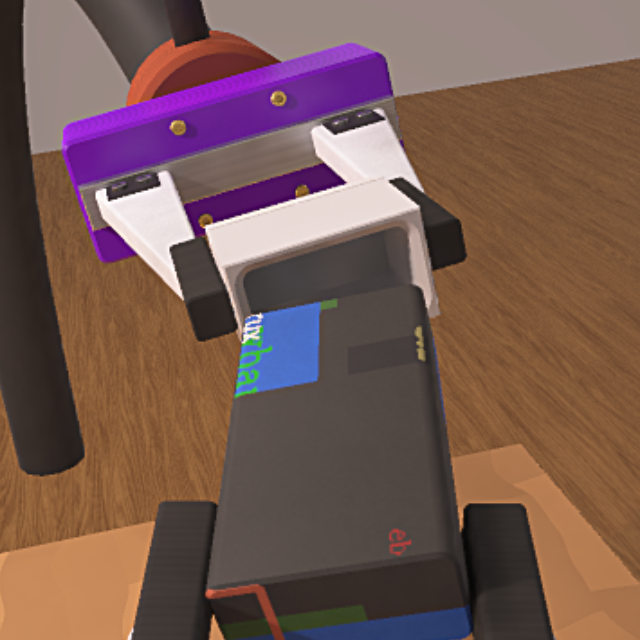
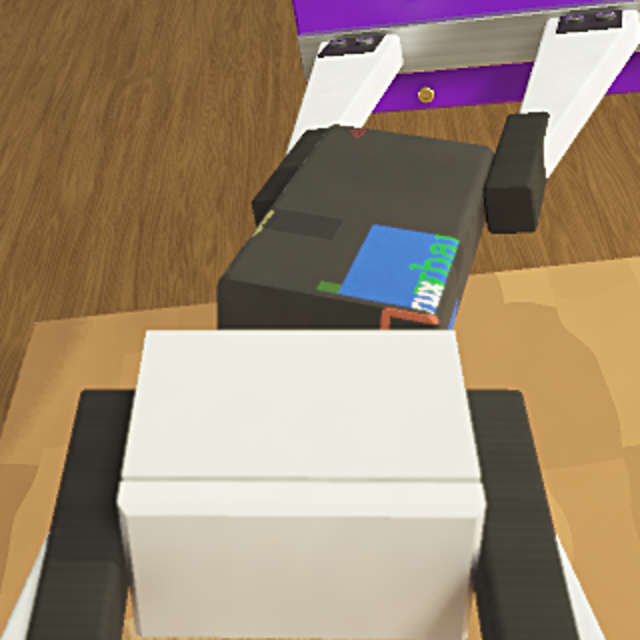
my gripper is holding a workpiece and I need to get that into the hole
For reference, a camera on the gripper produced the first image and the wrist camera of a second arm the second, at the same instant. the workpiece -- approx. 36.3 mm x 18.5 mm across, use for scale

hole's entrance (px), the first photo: [335, 291]
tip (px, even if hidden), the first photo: [339, 336]
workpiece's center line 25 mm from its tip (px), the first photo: [340, 414]
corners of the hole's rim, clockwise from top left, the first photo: [241, 276], [408, 225], [425, 306], [264, 356]
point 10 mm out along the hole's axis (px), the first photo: [346, 307]
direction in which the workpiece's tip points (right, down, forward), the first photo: [0.05, -0.57, 0.82]
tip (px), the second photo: [322, 343]
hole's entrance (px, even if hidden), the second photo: [300, 395]
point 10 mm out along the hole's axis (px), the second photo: [299, 349]
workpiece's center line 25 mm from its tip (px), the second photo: [357, 271]
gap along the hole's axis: 15.2 mm
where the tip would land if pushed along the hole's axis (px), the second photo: [324, 411]
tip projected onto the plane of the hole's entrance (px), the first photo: [323, 310]
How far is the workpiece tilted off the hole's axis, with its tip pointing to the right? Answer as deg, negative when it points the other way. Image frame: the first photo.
+13
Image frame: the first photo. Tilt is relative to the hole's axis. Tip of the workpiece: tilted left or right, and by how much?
Right by 13°
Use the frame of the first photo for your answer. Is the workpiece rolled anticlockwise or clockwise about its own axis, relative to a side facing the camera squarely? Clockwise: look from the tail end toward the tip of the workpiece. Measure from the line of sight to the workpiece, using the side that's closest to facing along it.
anticlockwise
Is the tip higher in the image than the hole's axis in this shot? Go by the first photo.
no
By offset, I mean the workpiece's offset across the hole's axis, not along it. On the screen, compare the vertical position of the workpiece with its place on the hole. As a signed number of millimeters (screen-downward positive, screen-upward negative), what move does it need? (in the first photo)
-4.1 mm
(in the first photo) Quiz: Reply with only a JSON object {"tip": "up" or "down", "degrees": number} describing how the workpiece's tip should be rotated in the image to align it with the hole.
{"tip": "down", "degrees": 13}
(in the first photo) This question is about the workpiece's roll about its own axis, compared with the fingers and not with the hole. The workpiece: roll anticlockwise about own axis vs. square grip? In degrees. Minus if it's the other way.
+13
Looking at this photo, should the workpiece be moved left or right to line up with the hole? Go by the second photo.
It should be moved left.
